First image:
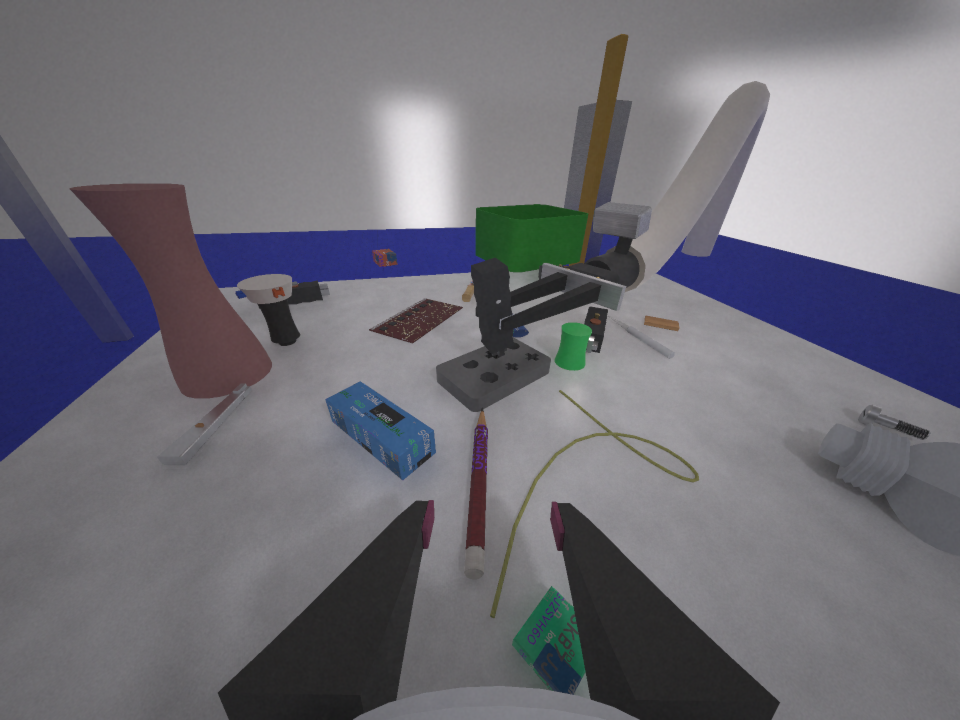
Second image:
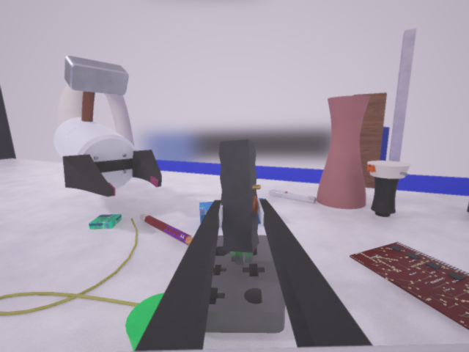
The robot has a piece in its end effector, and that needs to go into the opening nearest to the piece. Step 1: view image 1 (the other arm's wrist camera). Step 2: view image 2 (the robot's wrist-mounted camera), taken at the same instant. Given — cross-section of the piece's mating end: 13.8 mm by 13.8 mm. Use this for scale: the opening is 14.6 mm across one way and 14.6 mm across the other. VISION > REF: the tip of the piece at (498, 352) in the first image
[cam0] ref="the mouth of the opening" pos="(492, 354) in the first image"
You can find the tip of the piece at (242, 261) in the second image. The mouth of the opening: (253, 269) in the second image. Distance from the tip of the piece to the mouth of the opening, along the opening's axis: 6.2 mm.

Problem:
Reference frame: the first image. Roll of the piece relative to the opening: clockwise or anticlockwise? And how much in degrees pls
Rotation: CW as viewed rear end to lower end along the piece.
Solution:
Clockwise, 14°
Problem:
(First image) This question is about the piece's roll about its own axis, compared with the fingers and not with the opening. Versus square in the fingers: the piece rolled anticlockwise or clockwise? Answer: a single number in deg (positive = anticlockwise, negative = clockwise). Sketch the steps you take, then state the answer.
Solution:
Across its lower end, its midline runs from (491, 354) to (505, 349)
Square in the fingers, that would run from (493, 355) to (503, 348)
So it's rolled about 16° clockwise
So: -16
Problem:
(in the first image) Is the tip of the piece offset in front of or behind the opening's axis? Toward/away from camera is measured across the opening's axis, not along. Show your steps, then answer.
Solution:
The first image: lower end at (498, 352), opening at (492, 354)
The second image: lower end at (242, 261), opening at (253, 269)
Let g be the gap along the axis, d the offset away from the first image's camera, and s the offset to the right in the first image
s ≈ 4.9 mm
In the first image it looks 2.3 mm out along the axis: 0.85 g + 0.53 d - 0.01 s = 2.3
In the second image it looks 5.2 mm out along the axis: 0.84 g - 0.36 d - 0.41 s = 5.2
Solving: g = 6.2 mm, d = -5.5 mm
So: In front
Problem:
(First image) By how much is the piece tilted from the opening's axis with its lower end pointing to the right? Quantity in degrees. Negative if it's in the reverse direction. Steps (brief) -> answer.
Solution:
Lower end at (498, 352)
50 mm back along its center line: (492, 301)
If it were straight, that would be at (501, 296)
The difference has a component of 8.5 px to the left
At about 1.32 px/mm, that's 8.5 / 1.32 = 6.4 mm
Its rear end leans asin(6.4 / 50) = 7° that way, so its lower end points to the right
So: 7
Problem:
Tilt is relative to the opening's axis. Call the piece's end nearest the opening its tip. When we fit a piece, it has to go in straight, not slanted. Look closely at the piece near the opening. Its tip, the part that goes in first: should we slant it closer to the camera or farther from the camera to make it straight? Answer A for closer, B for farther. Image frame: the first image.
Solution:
A
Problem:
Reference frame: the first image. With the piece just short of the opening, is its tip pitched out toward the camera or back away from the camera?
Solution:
Back away from the camera
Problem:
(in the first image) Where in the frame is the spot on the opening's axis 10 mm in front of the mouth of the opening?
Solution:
(493, 344)
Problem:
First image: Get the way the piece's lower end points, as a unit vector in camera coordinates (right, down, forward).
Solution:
[0.11, 0.74, 0.66]
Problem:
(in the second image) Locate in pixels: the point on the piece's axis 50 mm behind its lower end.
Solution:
(239, 185)
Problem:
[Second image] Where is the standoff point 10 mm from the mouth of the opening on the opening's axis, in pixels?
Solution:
(253, 256)
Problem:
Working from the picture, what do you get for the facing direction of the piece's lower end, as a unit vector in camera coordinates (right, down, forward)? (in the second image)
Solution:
[0.04, 1.00, 0.02]
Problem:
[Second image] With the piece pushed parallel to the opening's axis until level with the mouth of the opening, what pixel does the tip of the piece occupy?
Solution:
(242, 269)
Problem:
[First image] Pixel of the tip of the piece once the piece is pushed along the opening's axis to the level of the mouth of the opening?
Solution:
(498, 358)
